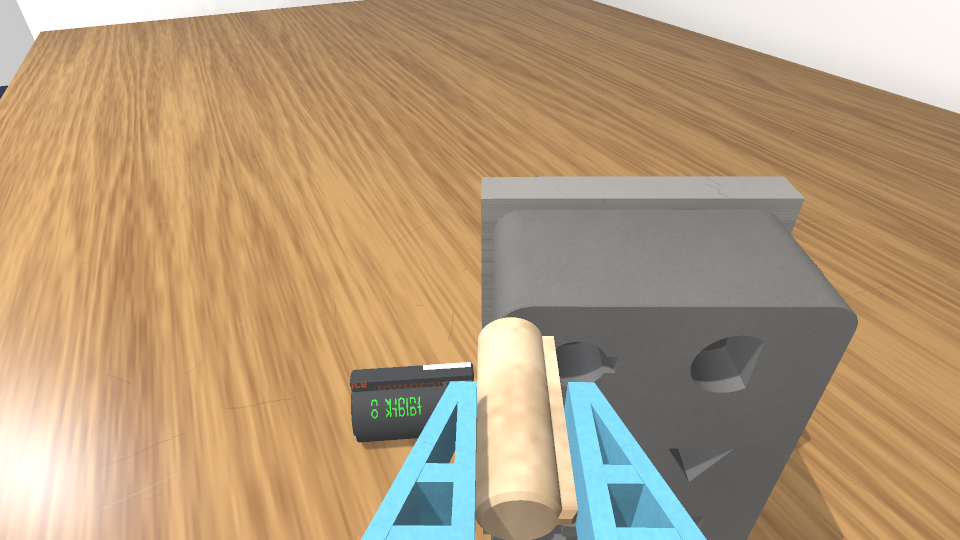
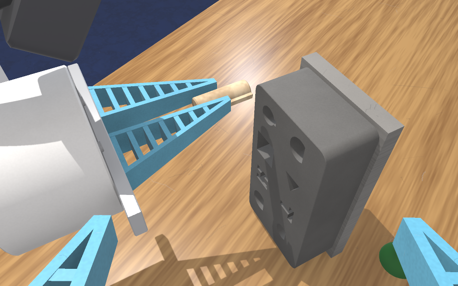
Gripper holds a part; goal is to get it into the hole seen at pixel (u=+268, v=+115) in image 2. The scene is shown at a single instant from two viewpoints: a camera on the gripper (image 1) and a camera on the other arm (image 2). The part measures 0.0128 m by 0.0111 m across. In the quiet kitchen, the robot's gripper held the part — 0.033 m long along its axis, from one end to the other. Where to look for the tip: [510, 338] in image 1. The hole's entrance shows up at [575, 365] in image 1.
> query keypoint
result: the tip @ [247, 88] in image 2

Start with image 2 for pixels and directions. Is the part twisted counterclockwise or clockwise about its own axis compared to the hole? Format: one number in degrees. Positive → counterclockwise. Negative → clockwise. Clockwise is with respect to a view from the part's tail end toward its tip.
-0.6

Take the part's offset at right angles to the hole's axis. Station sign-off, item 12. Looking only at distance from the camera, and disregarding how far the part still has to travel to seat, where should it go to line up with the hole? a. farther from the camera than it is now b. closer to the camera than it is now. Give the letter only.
a

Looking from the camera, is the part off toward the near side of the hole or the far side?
Near side

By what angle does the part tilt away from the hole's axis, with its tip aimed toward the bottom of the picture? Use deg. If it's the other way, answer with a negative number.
-0.4

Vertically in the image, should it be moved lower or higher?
Lower

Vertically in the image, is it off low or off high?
High

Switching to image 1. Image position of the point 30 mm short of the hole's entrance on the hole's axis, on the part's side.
[600, 507]

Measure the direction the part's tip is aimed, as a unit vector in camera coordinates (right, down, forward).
[0.01, -0.60, 0.80]

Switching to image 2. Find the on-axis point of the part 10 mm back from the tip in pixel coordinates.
[231, 93]

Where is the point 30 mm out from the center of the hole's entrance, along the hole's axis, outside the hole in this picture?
[223, 133]

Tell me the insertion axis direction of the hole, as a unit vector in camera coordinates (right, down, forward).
[0.88, -0.36, 0.31]

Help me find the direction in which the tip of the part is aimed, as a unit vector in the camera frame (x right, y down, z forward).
[0.88, -0.36, 0.30]

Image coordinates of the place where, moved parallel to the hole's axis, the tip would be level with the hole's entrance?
[257, 84]

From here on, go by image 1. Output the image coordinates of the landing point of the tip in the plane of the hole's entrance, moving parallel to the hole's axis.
[508, 311]
